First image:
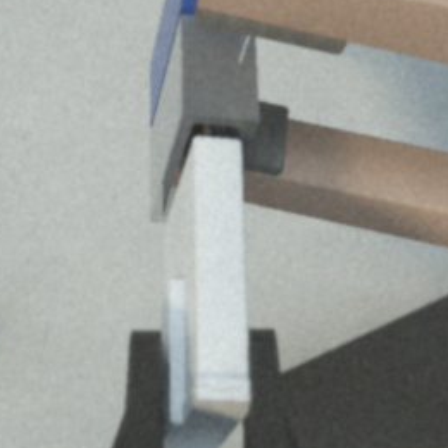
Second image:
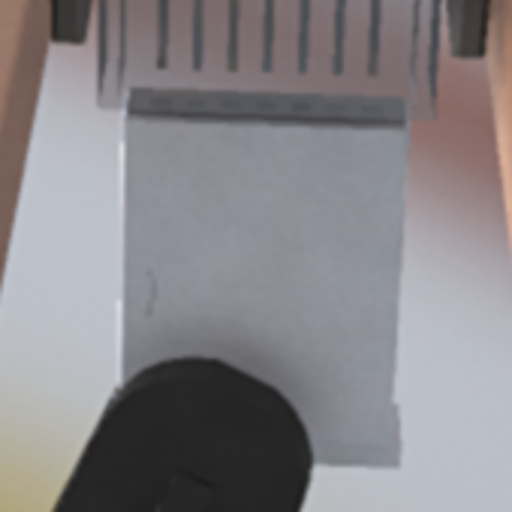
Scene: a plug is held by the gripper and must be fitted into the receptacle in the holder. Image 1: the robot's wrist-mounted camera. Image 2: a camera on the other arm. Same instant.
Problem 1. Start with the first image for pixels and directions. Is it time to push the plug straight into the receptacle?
Yes. It's lined up and straight, so push it straight in.
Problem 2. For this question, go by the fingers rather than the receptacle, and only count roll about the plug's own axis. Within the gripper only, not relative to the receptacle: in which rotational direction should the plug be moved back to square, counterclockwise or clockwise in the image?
Counterclockwise
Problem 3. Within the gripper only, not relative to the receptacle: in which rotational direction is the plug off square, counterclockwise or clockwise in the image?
Clockwise
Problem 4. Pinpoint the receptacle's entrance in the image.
(199, 176)
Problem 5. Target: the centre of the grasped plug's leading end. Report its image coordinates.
(200, 186)
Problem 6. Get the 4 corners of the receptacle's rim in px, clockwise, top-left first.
(192, 122), (243, 127), (205, 220), (162, 217)
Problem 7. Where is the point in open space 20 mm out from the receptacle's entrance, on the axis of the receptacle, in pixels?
(202, 342)
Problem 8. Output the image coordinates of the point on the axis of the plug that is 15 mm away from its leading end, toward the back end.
(202, 309)
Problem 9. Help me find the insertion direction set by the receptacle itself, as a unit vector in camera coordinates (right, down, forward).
[-0.02, -0.93, 0.38]
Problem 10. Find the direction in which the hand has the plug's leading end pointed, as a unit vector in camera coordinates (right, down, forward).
[-0.02, -0.93, 0.38]
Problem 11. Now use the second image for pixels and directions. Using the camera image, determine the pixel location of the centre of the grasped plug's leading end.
(266, 105)
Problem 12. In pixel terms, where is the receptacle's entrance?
(266, 89)
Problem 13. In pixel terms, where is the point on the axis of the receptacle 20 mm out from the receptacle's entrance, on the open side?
(258, 330)
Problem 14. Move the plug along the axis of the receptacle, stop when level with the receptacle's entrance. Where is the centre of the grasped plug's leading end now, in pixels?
(266, 89)
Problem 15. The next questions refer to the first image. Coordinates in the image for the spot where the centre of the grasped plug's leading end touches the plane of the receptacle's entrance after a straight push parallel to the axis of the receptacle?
(199, 176)
